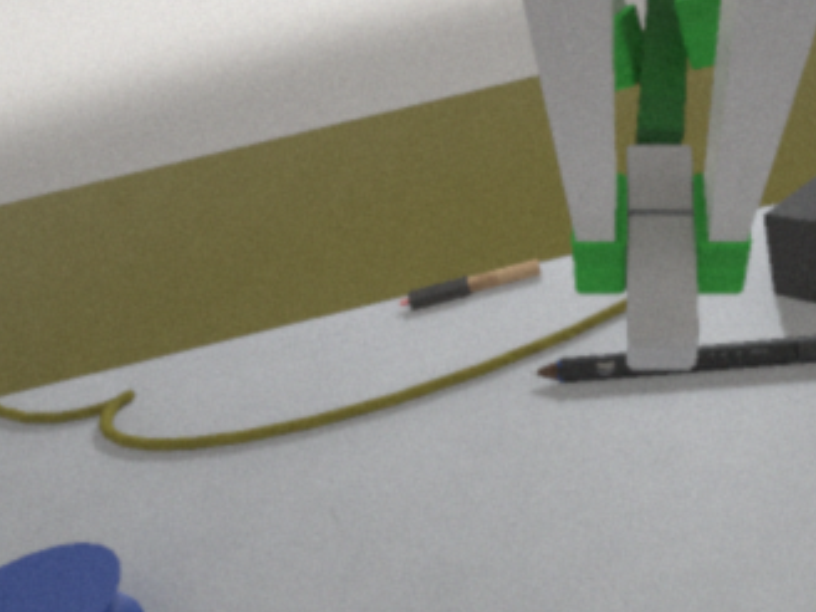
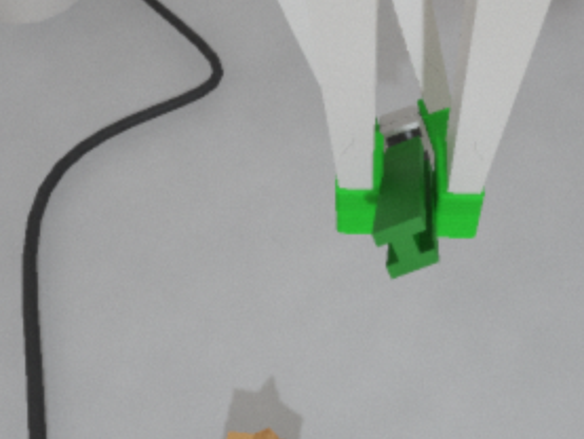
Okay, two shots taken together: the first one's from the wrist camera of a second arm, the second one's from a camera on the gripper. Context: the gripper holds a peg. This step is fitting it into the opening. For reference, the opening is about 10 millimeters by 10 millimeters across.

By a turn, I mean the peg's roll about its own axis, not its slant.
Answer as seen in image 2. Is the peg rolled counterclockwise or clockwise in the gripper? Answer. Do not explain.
counterclockwise
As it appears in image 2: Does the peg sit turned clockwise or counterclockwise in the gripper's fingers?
counterclockwise
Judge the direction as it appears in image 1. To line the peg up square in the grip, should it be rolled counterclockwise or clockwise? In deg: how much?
counterclockwise, 25°
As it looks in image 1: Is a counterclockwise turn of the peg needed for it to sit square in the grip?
yes
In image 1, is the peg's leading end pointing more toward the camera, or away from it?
toward
